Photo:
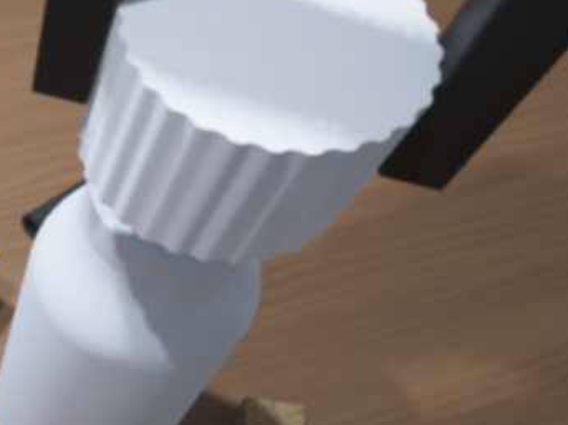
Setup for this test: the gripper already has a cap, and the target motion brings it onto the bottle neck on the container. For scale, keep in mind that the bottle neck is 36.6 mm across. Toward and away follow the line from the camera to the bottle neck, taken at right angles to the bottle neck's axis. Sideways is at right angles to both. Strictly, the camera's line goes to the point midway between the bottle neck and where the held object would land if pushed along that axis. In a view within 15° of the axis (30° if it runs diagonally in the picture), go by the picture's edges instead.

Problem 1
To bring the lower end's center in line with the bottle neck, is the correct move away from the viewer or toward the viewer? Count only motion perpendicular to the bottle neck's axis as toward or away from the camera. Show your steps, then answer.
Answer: Lower end at (211, 152), bottle neck at (183, 187)
Gap along the axis ≈ 25.1 mm
Pushed straight on, it lands at (166, 243)
Its miss has a component of 58.6 px toward the viewer
Scale that way ≈ 4.0 px/mm
Offset = 58.6 / 4.0 = 14.6 mm
Answer: away

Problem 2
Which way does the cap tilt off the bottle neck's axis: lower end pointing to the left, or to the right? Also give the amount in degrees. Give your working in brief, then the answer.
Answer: Lower end at (211, 152)
20 mm back along its center line: (260, 60)
If it were straight, that would be at (258, 56)
The difference has a component of 3.8 px to the right
At about 7.17 px/mm, that's 3.8 / 7.17 = 0.5 mm
Its back end leans asin(0.5 / 20) = 1° that way, so its lower end points to the left
Answer: left, 1°
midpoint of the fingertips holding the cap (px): (232, 114)
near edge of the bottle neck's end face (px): (152, 250)
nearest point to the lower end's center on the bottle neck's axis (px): (228, 91)
